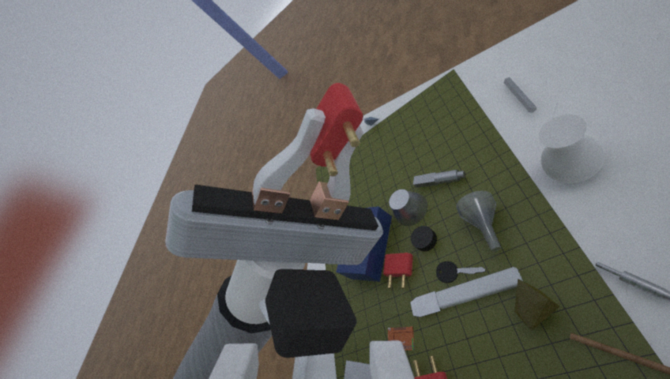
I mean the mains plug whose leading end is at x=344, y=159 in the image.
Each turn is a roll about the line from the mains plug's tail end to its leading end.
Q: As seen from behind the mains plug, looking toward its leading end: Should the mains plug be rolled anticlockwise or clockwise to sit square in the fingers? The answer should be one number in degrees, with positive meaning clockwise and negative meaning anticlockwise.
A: 8
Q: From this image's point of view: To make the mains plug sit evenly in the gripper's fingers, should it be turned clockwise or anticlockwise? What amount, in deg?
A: anticlockwise, 8°
